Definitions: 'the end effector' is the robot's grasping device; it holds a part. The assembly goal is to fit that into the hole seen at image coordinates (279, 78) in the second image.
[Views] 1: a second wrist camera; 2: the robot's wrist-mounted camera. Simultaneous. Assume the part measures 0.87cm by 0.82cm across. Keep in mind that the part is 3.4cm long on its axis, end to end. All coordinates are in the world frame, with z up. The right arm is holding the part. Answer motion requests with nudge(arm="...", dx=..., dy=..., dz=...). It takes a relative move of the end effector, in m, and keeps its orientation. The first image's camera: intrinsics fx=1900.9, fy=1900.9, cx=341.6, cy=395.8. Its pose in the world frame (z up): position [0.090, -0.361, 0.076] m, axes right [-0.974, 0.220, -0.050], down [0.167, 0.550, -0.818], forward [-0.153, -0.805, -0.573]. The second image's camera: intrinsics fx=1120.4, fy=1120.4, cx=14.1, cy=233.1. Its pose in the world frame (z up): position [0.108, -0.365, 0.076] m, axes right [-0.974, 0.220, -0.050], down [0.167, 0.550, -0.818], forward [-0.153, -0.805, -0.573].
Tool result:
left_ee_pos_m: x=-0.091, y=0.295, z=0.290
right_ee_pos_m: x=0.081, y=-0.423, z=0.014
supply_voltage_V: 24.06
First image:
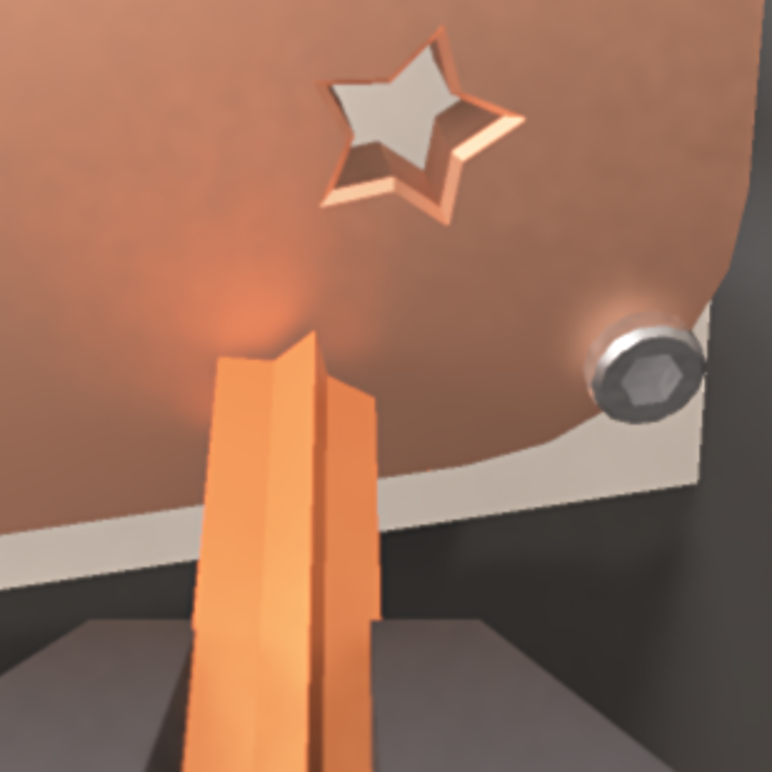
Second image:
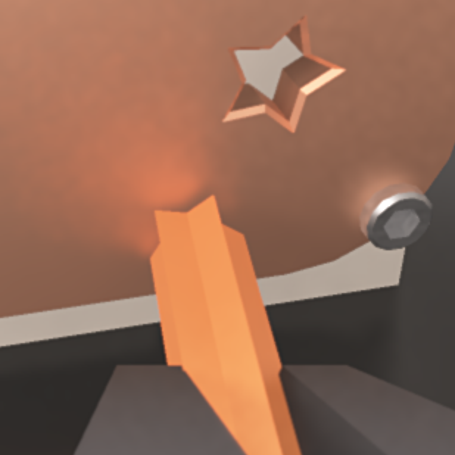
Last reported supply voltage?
24.06 V
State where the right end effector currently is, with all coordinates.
x=0.081, y=-0.423, z=0.014
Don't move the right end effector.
nudge(arm="right", dx=0.000, dy=0.000, dz=0.000)
